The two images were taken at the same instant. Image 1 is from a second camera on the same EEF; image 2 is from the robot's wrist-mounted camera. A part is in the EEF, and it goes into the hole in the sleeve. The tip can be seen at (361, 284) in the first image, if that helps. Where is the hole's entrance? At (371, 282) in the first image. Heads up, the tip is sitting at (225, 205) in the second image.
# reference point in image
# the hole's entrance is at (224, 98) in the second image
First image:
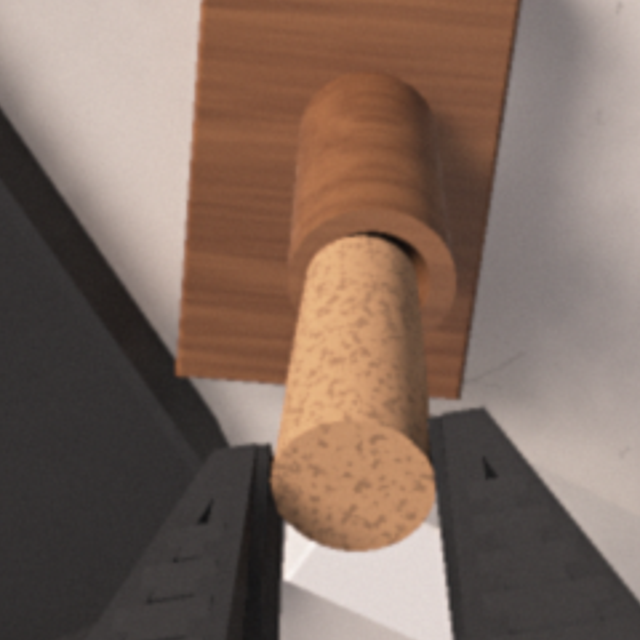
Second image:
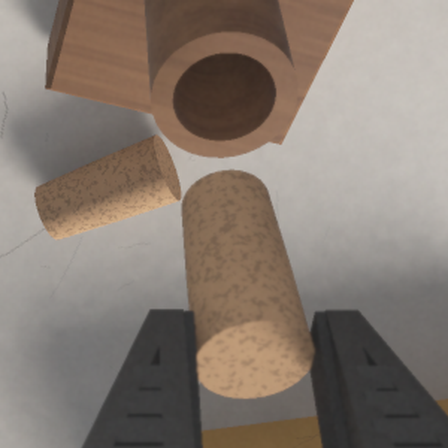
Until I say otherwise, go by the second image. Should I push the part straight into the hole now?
No. Shift the part 0.2 cm right and 0.9 cm closer to the camera. Then slide it straight in.
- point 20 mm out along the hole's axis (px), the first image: (375, 401)
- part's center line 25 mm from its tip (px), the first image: (354, 461)
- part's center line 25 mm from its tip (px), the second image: (251, 342)
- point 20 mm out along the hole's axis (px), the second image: (238, 192)
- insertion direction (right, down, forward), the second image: [-0.04, -0.76, 0.64]
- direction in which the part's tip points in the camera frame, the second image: [-0.07, -0.77, 0.64]
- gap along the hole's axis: 1.2 cm
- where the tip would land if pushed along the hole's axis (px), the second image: (218, 149)
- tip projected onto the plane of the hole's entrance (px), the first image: (360, 220)
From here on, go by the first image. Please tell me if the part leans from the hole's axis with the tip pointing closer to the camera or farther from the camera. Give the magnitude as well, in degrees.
0°
